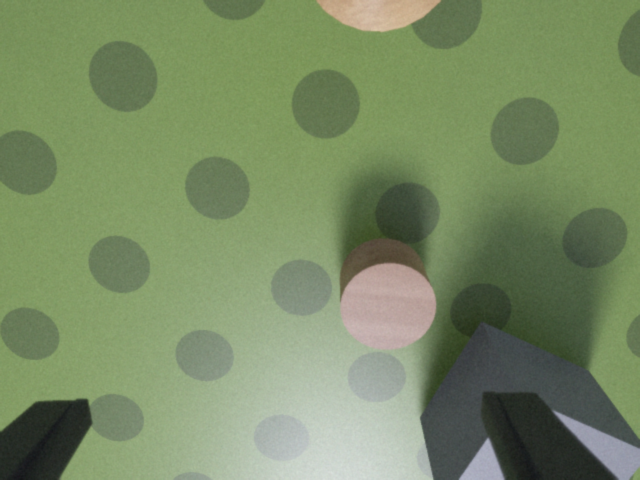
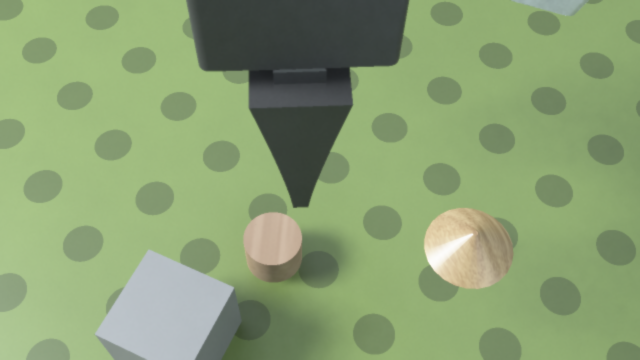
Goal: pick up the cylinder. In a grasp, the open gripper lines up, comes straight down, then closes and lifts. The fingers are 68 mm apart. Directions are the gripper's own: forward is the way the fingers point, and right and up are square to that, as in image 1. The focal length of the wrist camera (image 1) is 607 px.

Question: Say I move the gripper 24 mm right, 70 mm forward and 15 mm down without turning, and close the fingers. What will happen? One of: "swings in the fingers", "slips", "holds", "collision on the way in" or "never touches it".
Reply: holds
